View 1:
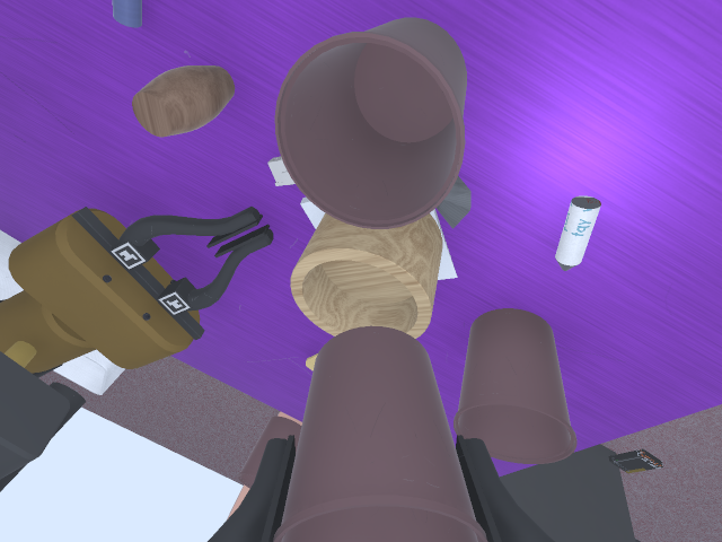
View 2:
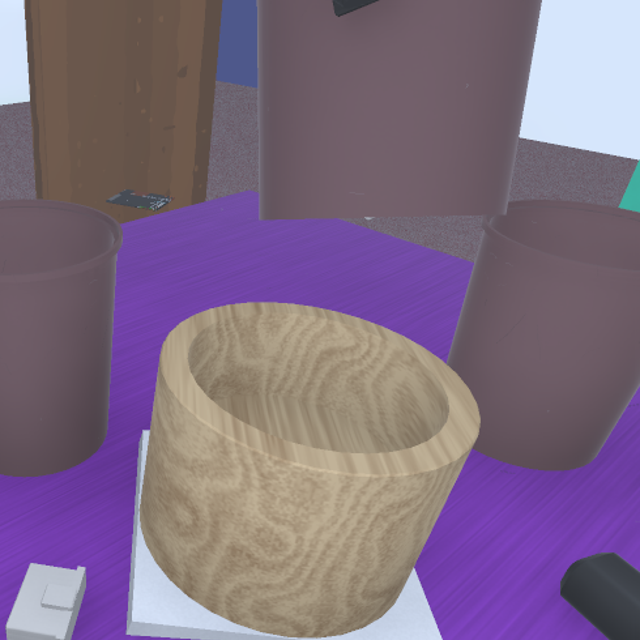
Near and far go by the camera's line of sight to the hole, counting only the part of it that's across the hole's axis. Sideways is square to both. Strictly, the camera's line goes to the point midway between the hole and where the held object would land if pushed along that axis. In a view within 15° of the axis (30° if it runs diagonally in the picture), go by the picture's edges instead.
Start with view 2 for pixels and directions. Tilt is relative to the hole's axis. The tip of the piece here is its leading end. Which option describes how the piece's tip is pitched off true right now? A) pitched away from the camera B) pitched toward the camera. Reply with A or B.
B

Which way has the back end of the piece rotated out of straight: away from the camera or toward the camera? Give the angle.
Away from the camera, 16°

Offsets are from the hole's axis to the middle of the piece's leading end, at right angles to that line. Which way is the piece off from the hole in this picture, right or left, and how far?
Right, 3.1 mm

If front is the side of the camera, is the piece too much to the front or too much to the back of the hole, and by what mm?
Too much to the back, 15.5 mm.

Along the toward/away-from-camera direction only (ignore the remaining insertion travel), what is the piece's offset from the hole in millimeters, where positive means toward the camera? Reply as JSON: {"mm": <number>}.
{"mm": -15.5}

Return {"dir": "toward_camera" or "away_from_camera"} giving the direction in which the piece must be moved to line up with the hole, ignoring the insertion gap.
{"dir": "toward_camera"}

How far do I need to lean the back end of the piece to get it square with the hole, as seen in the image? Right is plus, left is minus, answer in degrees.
13°
